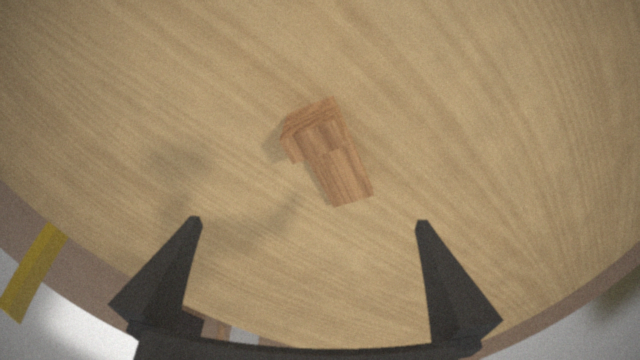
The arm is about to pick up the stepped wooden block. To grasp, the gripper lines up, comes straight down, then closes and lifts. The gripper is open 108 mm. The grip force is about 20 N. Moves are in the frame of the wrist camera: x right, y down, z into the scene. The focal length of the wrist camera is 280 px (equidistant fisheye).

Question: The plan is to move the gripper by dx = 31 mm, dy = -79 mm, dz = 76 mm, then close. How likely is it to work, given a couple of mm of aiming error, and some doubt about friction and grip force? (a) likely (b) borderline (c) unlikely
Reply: c

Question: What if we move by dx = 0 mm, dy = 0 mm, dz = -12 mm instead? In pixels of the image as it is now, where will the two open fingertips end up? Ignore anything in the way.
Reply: (191, 223) and (424, 228)

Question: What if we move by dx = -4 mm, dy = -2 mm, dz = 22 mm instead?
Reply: (210, 211) and (397, 214)
